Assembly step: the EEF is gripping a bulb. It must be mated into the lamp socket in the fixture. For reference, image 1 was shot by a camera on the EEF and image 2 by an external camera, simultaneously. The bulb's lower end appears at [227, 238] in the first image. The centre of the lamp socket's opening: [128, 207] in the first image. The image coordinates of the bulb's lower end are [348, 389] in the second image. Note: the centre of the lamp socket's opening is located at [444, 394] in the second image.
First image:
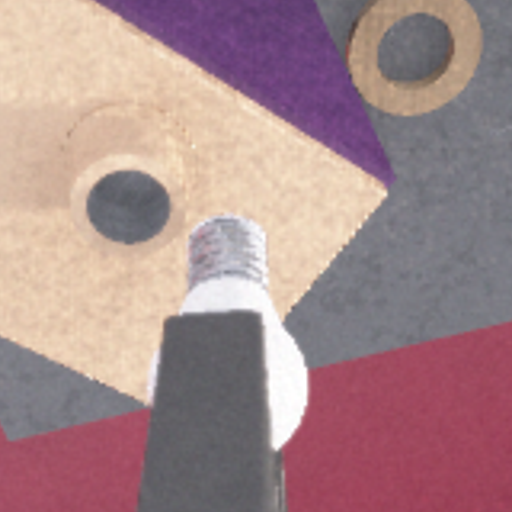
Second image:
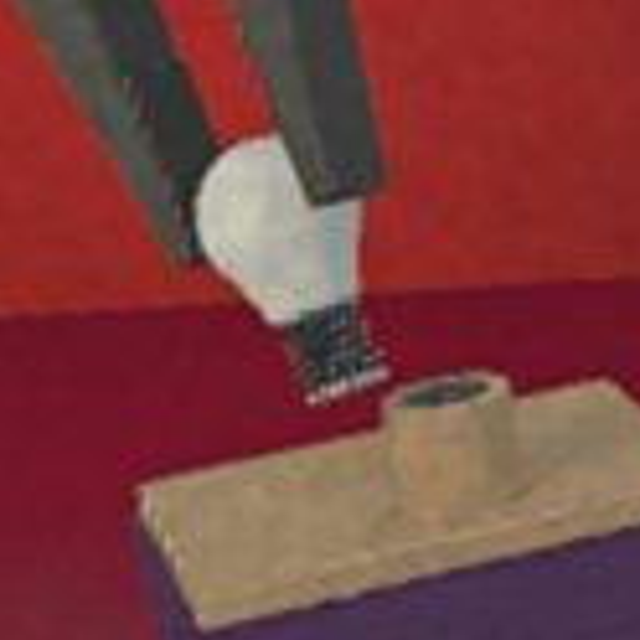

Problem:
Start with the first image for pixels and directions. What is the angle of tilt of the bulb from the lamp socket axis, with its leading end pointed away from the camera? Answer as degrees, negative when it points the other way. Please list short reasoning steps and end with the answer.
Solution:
Leading end at [227, 238]
10 mm back along its center line: [227, 293]
If it were straight, that would be at [233, 275]
The difference has a component of 20.1 px away from the camera
At about 5.92 px/mm, that's 20.1 / 5.92 = 3.4 mm
Its back end leans asin(3.4 / 10) = 20° that way, so its leading end points toward the camera
=> -20

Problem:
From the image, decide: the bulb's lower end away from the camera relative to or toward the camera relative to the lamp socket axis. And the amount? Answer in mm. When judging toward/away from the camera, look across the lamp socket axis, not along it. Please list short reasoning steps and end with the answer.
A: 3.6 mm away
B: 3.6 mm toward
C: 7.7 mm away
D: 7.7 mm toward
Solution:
The first image: leading end at [227, 238], lamp socket at [128, 207]
The second image: leading end at [348, 389], lamp socket at [444, 394]
Let g be the gap along the axis, d the offset away from the first image's camera, and s the offset to the right in the first image
s ≈ 14.4 mm
In the first image it looks 4.3 mm out along the axis: 0.48 g + 0.87 d - 0.09 s = 4.3
In the second image it looks 2.9 mm out along the axis: 0.97 g + 0.18 d - 0.19 s = 2.9
Solving: g = 5.1 mm, d = 3.6 mm
=> A

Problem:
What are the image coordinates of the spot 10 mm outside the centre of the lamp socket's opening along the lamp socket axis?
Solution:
[128, 242]

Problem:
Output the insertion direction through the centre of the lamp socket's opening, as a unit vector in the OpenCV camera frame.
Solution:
[-0.08, -0.59, 0.81]

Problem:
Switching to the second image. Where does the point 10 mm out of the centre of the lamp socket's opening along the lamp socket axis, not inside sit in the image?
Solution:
[431, 326]

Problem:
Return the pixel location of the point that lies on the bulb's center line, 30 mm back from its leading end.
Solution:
[266, 184]

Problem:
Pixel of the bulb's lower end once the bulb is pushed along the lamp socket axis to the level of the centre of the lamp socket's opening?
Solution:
[355, 425]

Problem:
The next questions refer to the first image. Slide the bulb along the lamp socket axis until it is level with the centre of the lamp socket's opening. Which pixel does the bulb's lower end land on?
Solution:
[224, 221]

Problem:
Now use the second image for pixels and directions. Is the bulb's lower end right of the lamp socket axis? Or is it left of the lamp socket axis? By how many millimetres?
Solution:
Left, 12.6 mm

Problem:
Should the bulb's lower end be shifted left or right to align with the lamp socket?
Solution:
Right
